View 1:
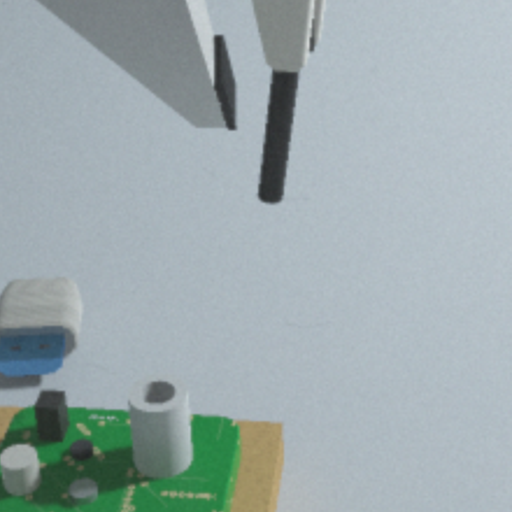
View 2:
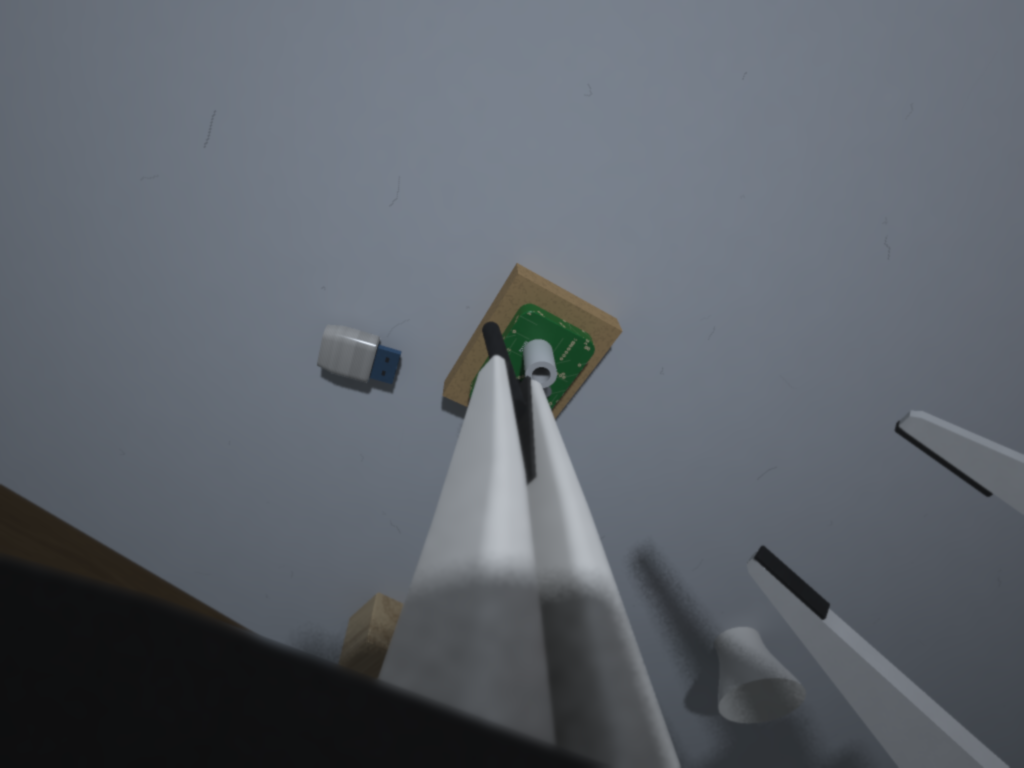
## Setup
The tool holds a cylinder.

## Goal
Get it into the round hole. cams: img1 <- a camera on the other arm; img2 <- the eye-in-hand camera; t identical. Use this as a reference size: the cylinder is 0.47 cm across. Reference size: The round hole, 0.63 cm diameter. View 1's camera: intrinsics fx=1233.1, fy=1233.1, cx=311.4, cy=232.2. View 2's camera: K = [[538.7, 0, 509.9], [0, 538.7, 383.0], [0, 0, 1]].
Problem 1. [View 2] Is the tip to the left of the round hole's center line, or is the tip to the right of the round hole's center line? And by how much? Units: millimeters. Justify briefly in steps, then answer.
Tip at (490, 329), round hole at (541, 375)
Gap along the axis ≈ 23.8 mm
Pushed straight in, it lands at (490, 294)
Its miss has a component of 42.8 px left
Scale that way ≈ 3.16 px/mm
Offset = 42.8 / 3.16 = 13.5 mm
Answer: 13.5 mm left
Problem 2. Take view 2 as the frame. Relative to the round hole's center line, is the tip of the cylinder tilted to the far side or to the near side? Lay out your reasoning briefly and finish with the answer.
Tip at (490, 329)
30 mm back along its center line: (506, 382)
If it were straight, that would be at (490, 392)
The difference has a component of 8.1 px to the near side
At about 3.88 px/mm, that's 8.1 / 3.88 = 2.1 mm
Its back end leans asin(2.1 / 30) = 4° that way, so its tip points to the far side
Answer: Far side
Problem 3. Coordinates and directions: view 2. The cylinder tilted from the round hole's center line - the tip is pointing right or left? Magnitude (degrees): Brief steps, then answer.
Tip at (490, 329)
30 mm back along its center line: (506, 382)
If it were straight, that would be at (490, 392)
The difference has a component of 16.7 px right
At about 4.61 px/mm, that's 16.7 / 4.61 = 3.6 mm
Its back end leans asin(3.6 / 30) = 7° that way, so its tip points left
Answer: 7 degrees left
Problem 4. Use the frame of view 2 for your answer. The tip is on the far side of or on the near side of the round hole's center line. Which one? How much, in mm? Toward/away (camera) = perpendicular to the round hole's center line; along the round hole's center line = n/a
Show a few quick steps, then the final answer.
View 2: tip at (490, 329), round hole at (541, 375)
View 1: tip at (270, 196), round hole at (157, 392)
Let g be the gap along the axis, d the offset away from view 2's camera, and s the offset to the right in view 2
s ≈ -13.6 mm
In view 2 it looks -13.8 mm out along the axis: 0.53 g + 0.85 d + 0.06 s = -13.8
In view 1 it looks 33.3 mm out along the axis: 0.77 g - 0.23 d - 0.59 s = 33.3
Solving: g = 23.8 mm, d = -30.1 mm
Answer: 30.1 mm to the near side
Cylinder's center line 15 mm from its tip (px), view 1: (278, 127)
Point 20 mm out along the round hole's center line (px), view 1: (149, 298)
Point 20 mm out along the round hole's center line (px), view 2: (546, 410)
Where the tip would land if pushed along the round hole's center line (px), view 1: (272, 302)
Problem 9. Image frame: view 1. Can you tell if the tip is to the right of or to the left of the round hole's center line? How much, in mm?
21.8 mm right
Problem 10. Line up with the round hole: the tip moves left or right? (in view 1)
Left
